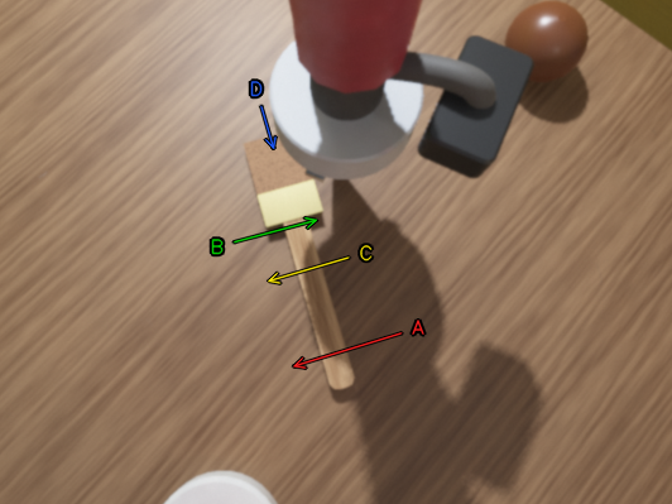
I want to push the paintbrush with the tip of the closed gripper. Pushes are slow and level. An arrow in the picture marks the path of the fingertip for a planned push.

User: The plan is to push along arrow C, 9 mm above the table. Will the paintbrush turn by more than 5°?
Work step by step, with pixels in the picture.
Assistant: The push goes from (348, 257) to (269, 280).
In the picture, it goes mostly left.
The center of mass is at (297, 230).
The push's line passes below the center of mass.
Pushing left, below the center of mass, turns it clockwise.
Answer: Yes.
